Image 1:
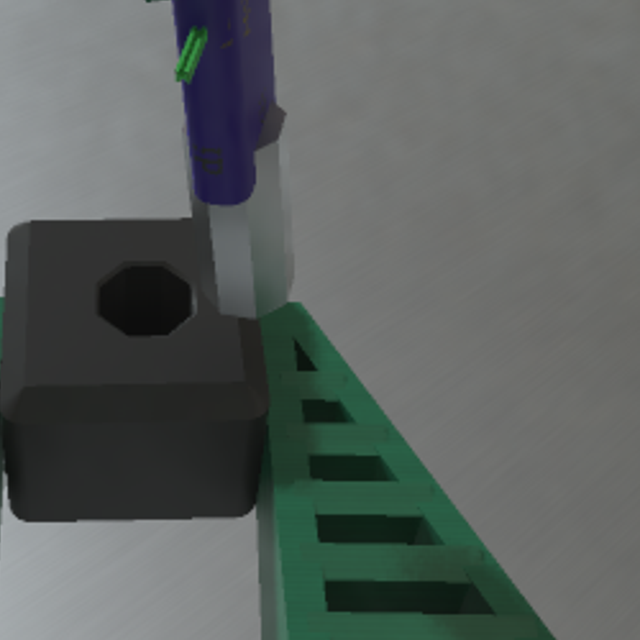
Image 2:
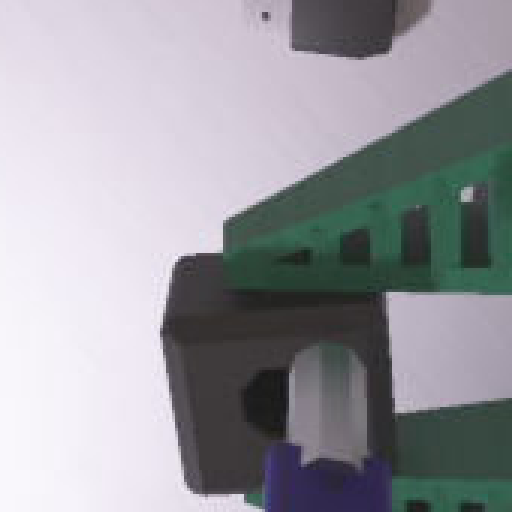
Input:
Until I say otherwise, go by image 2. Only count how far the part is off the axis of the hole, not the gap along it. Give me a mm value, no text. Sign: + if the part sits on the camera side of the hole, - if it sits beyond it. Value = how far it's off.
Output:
9

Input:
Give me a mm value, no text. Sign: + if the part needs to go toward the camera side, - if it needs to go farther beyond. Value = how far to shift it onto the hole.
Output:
-9

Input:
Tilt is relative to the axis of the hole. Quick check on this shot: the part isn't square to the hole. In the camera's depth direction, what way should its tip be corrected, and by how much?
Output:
Away from the camera, 7°

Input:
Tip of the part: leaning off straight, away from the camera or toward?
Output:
Toward

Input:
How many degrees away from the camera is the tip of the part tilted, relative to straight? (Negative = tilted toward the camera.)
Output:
-7°

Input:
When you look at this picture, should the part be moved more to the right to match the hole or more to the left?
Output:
left

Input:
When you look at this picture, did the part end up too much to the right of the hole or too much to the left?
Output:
right

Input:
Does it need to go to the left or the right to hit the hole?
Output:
left
